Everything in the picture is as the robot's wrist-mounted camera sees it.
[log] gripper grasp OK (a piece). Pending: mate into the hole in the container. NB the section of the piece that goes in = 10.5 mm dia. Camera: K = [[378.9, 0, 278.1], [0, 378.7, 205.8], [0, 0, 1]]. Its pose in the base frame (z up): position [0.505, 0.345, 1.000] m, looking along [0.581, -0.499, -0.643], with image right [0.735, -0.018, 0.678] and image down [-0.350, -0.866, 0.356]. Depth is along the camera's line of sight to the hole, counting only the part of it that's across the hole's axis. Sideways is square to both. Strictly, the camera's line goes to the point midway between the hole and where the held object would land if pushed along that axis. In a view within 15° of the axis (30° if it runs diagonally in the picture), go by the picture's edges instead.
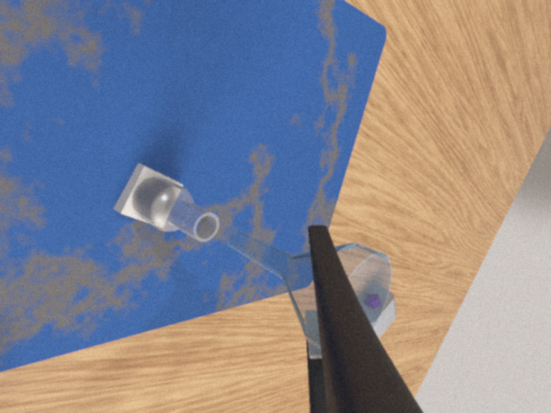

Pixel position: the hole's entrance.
(206, 227)
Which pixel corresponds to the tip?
(233, 238)
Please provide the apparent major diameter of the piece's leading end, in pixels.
18 px
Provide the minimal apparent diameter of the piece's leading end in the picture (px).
13 px
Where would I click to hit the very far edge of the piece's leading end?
(239, 240)
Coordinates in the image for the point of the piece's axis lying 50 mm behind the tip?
(318, 283)
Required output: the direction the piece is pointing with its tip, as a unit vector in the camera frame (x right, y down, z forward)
[-0.71, -0.29, 0.64]
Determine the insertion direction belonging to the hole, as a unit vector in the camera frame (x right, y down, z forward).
[-0.71, -0.29, 0.64]
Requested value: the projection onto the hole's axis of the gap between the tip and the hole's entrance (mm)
20 mm
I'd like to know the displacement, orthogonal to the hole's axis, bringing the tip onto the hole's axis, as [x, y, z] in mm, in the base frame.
[-1.1, -1.1, 0.1]
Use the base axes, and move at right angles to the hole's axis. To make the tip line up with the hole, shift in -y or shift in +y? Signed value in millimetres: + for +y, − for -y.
-1
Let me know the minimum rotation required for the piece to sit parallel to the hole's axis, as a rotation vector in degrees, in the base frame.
[0, 0, 0]
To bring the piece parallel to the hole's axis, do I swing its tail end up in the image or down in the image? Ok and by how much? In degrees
0°
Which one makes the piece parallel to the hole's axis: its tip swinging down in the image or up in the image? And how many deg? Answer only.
0°
